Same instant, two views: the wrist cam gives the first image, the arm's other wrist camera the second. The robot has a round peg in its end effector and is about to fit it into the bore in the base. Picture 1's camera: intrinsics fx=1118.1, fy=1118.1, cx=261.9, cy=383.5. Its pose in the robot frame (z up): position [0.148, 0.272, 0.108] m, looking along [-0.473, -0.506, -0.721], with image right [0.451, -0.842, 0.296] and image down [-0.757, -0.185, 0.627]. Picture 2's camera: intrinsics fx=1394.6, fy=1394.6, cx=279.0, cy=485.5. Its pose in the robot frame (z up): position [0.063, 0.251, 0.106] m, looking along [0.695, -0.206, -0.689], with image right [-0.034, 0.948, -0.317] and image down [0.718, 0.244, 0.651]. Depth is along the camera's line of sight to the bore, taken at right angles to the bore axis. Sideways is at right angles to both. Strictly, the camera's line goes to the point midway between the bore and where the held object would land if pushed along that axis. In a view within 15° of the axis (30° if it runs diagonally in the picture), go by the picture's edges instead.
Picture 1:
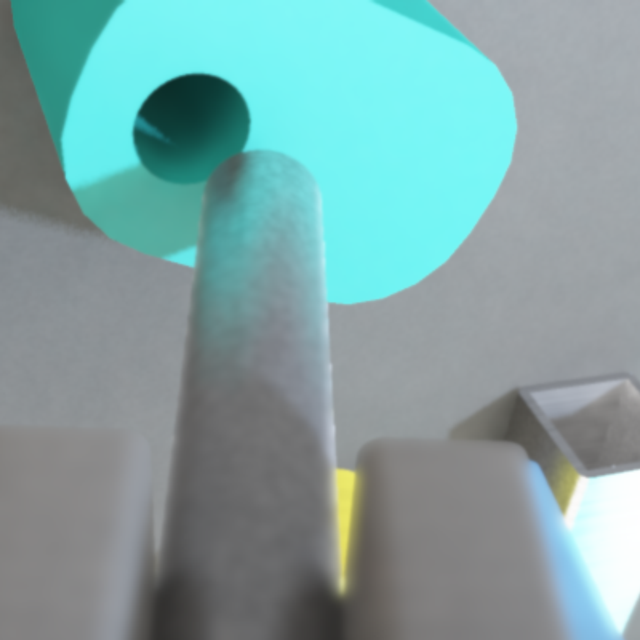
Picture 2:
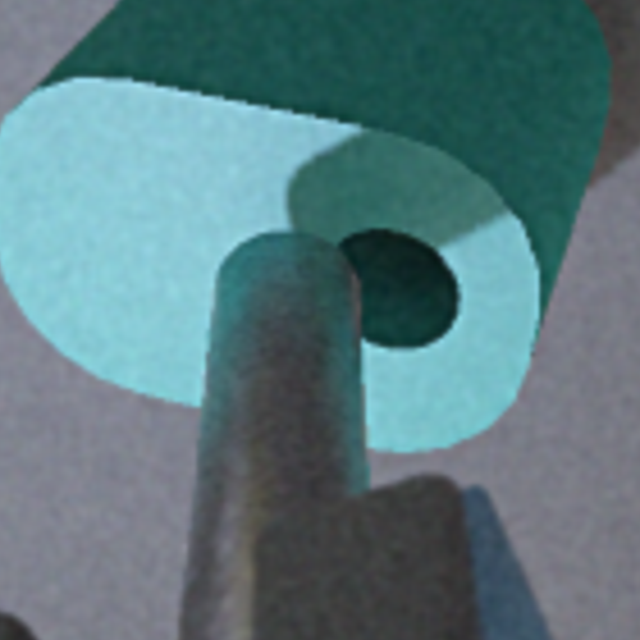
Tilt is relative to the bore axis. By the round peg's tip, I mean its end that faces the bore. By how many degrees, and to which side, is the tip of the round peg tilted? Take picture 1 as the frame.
15° to the right
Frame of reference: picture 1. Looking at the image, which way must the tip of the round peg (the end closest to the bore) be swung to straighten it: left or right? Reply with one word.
left
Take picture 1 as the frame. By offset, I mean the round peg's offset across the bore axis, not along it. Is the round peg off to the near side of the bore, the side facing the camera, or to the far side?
far
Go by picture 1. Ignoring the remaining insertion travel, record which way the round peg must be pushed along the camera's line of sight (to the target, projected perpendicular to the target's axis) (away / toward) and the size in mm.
Toward, 5.6 mm
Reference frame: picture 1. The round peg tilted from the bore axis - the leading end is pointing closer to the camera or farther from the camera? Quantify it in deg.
10° farther
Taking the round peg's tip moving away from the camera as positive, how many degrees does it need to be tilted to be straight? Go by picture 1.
-10°
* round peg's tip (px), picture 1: (261, 203)
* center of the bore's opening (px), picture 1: (192, 130)
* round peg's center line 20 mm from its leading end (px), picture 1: (256, 354)
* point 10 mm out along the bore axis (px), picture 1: (226, 194)
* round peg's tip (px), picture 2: (286, 295)
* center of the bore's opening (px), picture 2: (389, 291)
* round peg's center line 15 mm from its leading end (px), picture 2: (282, 431)
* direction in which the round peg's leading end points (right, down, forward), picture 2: [0.02, -0.62, 0.79]
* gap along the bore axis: 5.4 mm
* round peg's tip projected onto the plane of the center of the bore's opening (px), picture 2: (311, 250)
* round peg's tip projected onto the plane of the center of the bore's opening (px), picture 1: (242, 170)
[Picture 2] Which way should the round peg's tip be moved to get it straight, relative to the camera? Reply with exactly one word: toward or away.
toward
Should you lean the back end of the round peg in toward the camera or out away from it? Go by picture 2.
away
